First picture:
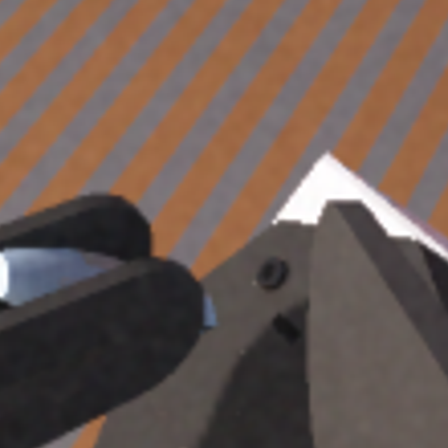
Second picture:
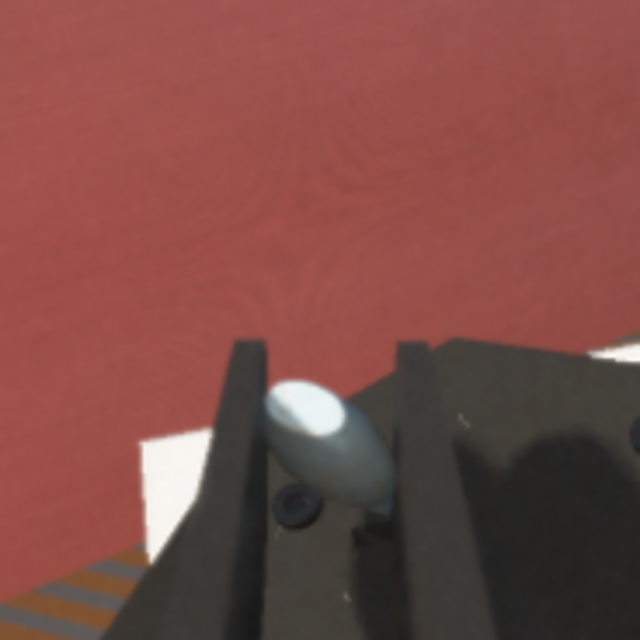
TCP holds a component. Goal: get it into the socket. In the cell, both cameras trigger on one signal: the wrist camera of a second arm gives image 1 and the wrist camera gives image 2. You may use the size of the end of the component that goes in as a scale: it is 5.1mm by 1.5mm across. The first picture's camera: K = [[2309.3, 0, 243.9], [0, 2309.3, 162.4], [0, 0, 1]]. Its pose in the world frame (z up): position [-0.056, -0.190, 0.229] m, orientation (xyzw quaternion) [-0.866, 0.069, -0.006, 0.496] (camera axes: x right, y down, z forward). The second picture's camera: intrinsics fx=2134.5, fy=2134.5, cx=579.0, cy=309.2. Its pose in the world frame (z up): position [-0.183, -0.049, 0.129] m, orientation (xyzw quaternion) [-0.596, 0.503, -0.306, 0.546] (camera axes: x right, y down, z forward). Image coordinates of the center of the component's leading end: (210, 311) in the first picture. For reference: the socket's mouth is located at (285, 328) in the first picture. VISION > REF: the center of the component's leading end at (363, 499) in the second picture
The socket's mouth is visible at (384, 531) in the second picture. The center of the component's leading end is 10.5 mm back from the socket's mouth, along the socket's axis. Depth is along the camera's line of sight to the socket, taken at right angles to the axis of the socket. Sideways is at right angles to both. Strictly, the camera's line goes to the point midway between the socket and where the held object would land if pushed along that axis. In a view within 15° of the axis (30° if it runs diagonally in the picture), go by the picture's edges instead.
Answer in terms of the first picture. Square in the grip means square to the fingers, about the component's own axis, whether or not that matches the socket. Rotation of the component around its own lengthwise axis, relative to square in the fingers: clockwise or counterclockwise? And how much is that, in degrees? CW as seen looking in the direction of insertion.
Clockwise, 21.2 degrees
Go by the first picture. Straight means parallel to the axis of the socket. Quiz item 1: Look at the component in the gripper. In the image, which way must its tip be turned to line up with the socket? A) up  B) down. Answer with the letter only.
B
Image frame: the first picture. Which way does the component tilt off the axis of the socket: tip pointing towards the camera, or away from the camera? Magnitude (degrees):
Towards, 2.7 degrees
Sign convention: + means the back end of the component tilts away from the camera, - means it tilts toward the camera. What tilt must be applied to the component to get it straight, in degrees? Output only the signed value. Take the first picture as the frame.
-2.7
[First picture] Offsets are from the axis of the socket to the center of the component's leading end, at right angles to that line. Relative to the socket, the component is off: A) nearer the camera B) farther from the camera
B
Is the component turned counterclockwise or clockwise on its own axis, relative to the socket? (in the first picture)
Clockwise
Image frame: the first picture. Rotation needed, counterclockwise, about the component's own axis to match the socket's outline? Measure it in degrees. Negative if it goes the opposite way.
30.8
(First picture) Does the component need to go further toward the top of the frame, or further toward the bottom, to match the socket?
Further toward the top
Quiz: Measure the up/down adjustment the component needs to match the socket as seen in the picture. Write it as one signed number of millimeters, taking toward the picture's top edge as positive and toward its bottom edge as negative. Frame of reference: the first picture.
+2.8 mm
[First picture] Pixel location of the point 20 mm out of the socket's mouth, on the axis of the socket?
(171, 258)
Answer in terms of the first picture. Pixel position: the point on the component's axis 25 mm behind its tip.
(24, 279)
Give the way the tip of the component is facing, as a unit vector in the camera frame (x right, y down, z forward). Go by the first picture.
[0.79, 0.18, 0.59]
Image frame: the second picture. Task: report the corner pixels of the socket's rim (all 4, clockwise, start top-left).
(351, 528), (415, 515), (418, 534), (353, 547)
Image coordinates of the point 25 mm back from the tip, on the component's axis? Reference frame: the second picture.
(312, 420)
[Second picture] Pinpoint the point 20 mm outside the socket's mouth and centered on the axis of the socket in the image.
(339, 405)
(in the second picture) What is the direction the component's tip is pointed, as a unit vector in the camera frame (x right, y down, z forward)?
[0.04, 0.30, 0.95]
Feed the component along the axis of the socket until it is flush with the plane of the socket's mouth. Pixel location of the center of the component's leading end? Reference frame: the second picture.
(386, 562)
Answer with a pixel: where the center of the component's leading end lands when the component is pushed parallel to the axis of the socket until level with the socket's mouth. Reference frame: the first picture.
(269, 347)
